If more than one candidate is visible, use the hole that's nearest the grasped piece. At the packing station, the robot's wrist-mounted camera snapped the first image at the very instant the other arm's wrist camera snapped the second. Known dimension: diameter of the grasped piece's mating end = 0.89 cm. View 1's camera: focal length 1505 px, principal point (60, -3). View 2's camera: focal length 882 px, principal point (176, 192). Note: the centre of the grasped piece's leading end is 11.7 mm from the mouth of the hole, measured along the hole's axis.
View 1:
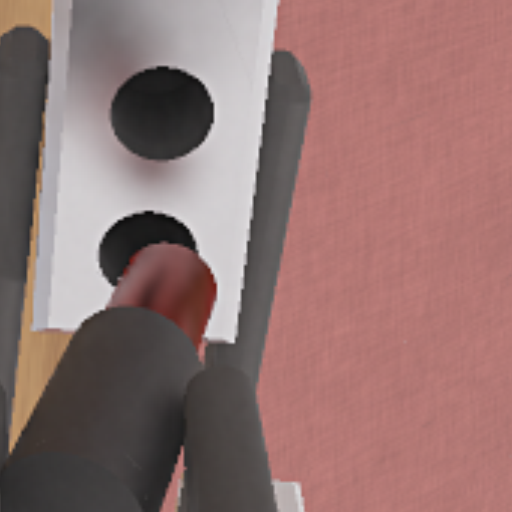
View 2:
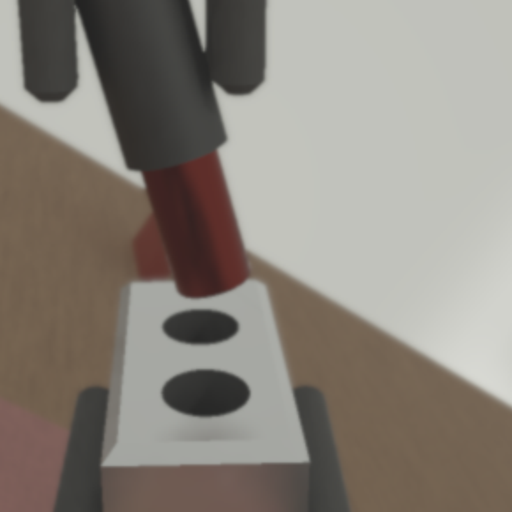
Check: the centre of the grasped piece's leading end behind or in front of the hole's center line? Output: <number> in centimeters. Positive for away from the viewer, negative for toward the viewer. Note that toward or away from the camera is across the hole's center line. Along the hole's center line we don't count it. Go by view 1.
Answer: -0.38

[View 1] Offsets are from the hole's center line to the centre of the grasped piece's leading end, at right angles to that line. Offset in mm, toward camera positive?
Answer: 3.8 mm

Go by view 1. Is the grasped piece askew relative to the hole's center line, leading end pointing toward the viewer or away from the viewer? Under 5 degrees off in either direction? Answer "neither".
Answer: away

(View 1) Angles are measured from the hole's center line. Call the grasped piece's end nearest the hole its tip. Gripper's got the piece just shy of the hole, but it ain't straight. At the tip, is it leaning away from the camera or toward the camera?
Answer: Away

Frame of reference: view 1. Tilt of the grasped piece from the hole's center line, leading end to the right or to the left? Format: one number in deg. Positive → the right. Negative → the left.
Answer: 14

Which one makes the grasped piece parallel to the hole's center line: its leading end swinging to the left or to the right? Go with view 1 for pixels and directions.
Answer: left
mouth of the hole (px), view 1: (148, 255)
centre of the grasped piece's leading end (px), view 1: (170, 285)
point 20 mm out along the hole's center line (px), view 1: (157, 373)
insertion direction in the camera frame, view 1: [0.01, -0.36, 0.93]
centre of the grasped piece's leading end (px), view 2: (214, 281)
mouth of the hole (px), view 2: (205, 391)
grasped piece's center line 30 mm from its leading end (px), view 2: (138, 22)
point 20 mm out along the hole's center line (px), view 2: (204, 227)
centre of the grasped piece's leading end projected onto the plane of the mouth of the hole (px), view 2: (214, 373)
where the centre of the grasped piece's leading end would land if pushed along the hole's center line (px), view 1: (163, 221)

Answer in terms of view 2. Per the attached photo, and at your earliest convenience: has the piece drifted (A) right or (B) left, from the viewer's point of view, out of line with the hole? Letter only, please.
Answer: A

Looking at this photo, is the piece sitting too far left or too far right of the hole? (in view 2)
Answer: It's sitting too far right.
